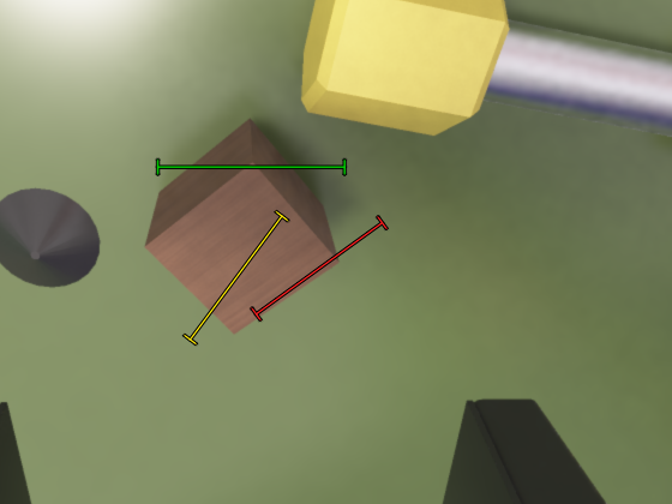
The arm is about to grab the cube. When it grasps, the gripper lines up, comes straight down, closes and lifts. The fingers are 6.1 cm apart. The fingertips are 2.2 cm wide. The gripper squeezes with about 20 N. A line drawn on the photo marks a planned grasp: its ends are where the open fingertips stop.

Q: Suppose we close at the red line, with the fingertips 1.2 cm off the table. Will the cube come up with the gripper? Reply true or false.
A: false
